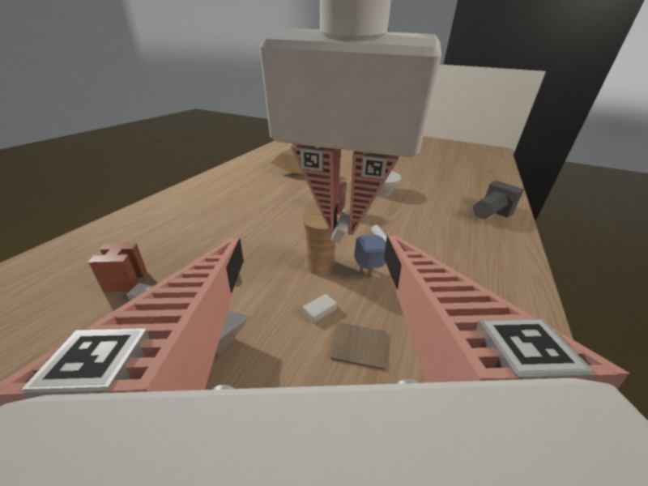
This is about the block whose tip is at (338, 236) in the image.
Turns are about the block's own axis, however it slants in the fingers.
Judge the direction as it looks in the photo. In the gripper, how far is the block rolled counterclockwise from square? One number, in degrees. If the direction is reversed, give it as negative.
-19
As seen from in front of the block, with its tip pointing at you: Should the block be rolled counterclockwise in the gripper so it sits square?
yes
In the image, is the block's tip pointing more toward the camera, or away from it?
toward
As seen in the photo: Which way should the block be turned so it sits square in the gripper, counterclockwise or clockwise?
counterclockwise
